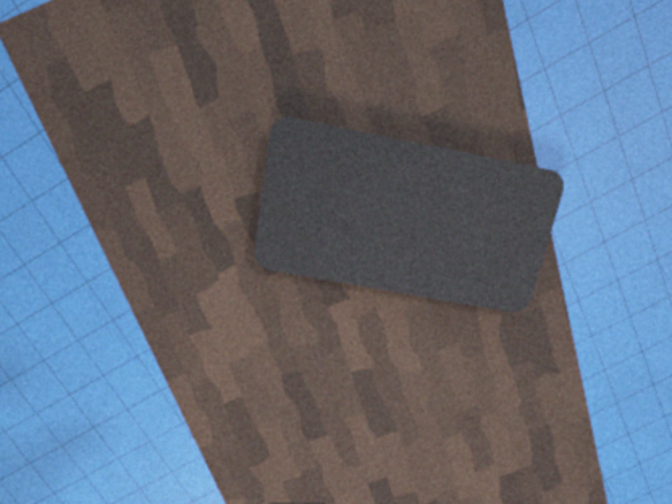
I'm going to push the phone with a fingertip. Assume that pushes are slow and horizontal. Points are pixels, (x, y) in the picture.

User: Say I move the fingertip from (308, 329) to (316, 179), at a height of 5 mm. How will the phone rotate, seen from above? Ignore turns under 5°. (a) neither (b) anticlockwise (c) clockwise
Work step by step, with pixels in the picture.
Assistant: In the picture, it goes mostly up.
The center of mass is at (405, 221).
The push's line passes left of the center of mass.
Pushing up, left of the center of mass, turns it clockwise.
Answer: c
